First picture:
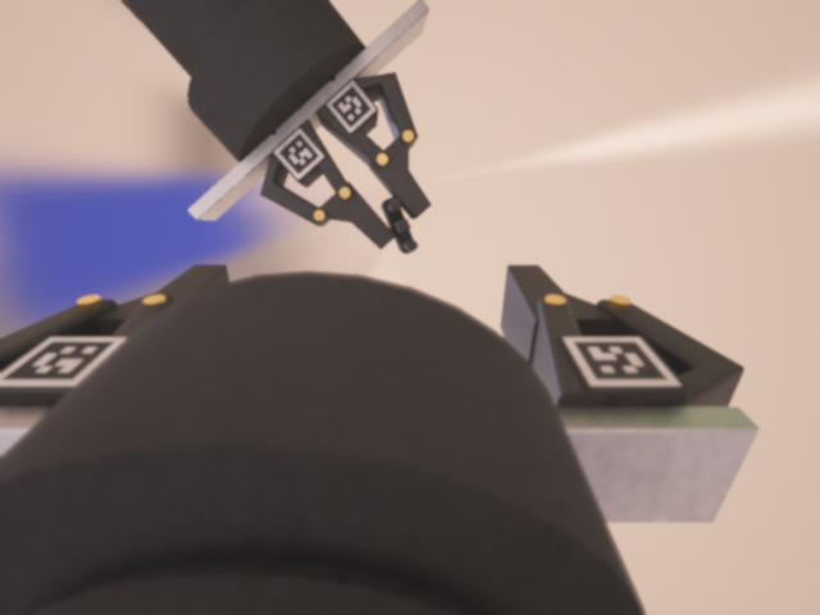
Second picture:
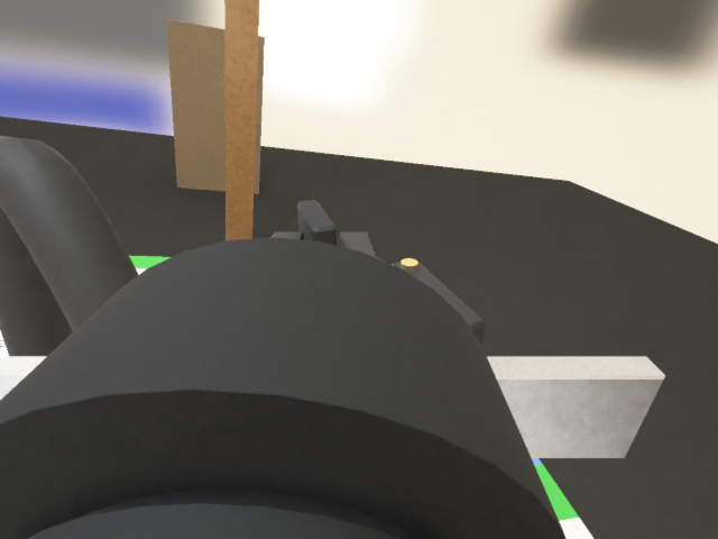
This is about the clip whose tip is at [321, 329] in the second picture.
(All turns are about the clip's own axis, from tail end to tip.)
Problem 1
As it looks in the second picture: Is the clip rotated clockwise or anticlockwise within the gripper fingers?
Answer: anticlockwise
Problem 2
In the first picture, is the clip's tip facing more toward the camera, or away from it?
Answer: toward
